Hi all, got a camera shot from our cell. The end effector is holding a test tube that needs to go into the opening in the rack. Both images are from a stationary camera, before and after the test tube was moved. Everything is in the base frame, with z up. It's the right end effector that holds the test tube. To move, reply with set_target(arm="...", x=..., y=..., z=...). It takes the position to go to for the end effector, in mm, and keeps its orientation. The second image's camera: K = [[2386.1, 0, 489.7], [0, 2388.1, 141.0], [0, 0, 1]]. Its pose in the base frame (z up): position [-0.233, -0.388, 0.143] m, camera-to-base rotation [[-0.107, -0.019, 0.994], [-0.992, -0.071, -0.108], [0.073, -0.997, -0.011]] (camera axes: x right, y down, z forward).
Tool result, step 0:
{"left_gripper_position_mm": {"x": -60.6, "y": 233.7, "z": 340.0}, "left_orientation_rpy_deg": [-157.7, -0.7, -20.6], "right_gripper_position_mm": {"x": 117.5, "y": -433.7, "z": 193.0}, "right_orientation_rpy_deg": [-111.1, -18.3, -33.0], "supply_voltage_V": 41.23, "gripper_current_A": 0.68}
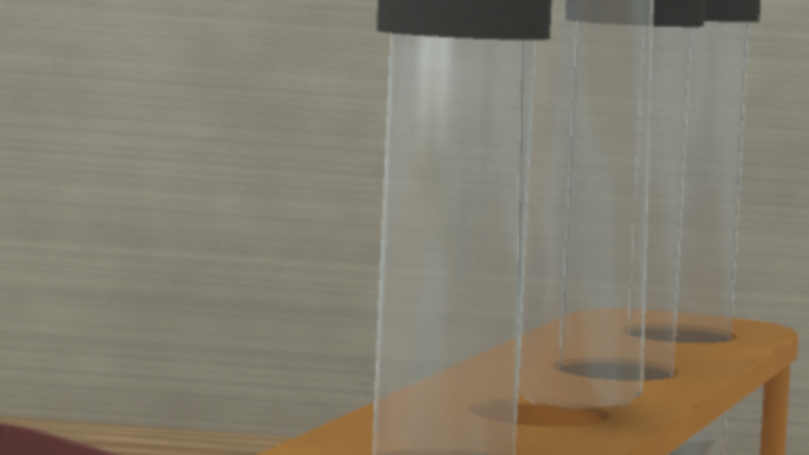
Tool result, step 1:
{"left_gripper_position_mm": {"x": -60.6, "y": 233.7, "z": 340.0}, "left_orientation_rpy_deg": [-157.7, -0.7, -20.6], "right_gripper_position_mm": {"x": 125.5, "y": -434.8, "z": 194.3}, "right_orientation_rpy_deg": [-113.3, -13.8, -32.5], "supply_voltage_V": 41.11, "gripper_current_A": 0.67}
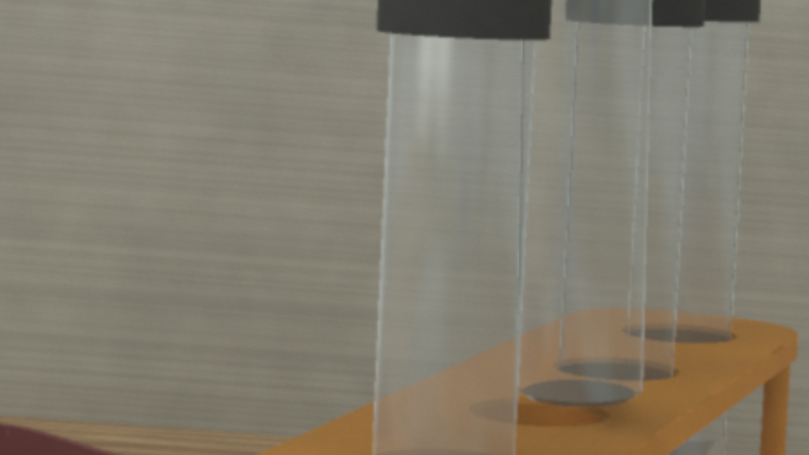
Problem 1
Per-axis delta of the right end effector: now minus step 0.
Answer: {"x": 8.0, "y": -1.1, "z": 1.3}
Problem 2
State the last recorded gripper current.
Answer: 0.67 A
